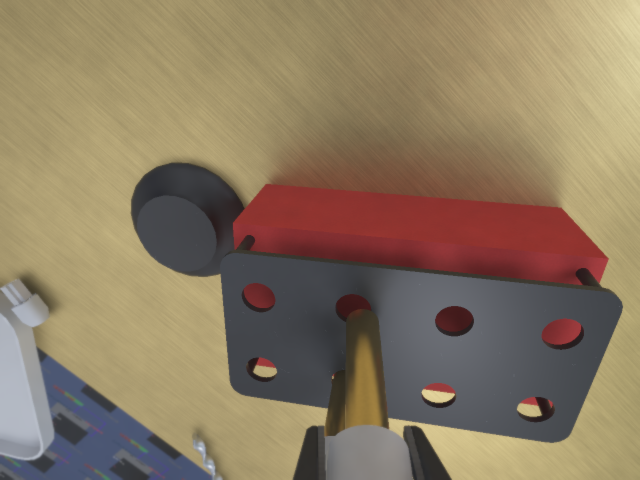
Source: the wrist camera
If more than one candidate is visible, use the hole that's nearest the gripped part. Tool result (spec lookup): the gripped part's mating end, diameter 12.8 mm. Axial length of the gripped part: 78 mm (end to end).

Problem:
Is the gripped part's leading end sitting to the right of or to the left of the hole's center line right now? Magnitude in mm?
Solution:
Right, 4 mm
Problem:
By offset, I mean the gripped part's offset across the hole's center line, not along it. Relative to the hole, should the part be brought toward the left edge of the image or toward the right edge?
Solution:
It should be brought toward the left edge.
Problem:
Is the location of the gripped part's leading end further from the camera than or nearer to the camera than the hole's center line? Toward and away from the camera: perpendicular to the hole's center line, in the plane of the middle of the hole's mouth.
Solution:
Further
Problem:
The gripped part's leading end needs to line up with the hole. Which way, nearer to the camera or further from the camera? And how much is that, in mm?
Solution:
Nearer, 4 mm
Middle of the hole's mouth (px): [353, 309]
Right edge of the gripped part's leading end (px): [374, 320]
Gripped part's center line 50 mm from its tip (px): [366, 423]
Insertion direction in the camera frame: [0.17, -0.44, 0.88]
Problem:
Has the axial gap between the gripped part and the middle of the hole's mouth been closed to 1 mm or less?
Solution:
Yes
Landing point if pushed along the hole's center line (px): [362, 318]
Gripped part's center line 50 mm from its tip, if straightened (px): [350, 421]
